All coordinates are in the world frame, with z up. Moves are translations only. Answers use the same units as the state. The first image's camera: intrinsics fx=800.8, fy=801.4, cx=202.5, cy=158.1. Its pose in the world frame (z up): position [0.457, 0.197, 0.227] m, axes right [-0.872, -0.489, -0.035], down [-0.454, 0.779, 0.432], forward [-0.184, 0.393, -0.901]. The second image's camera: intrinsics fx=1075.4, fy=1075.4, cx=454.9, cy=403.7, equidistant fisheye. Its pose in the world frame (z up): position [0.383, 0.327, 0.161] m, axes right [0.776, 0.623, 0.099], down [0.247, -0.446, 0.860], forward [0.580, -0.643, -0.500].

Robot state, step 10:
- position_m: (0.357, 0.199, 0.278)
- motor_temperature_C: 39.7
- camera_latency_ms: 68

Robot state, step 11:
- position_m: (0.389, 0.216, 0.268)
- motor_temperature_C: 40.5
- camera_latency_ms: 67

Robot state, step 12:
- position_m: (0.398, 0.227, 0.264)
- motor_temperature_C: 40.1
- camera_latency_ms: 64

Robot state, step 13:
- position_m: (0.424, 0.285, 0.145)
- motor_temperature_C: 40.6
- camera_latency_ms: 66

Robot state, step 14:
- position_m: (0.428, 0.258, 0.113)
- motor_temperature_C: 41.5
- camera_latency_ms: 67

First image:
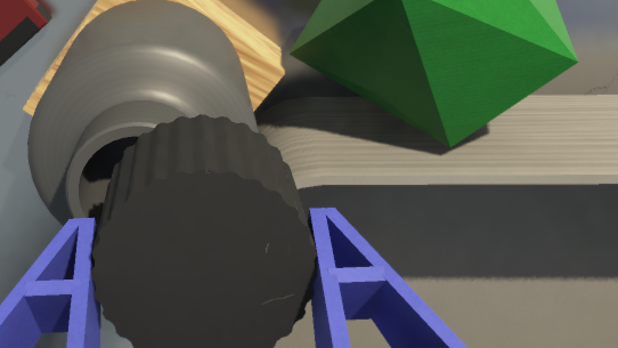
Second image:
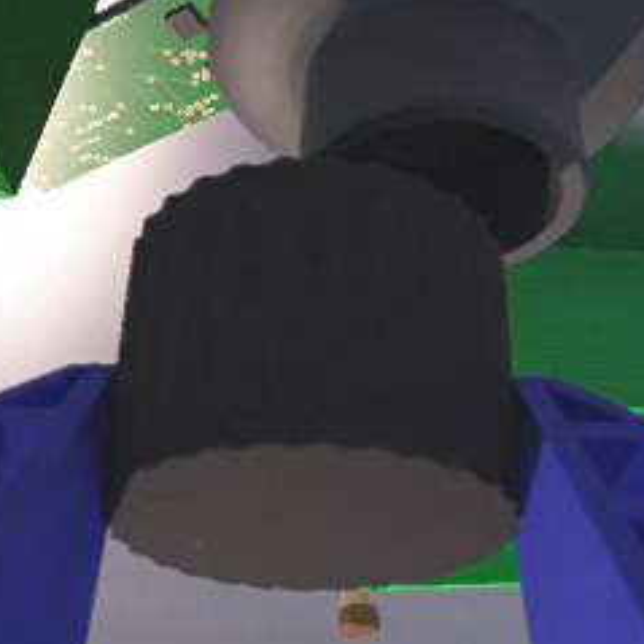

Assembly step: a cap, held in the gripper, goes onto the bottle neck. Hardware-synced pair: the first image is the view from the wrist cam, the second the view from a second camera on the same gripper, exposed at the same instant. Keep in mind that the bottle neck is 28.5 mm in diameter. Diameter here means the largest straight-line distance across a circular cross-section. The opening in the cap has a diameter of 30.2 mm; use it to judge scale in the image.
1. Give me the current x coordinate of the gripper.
0.428
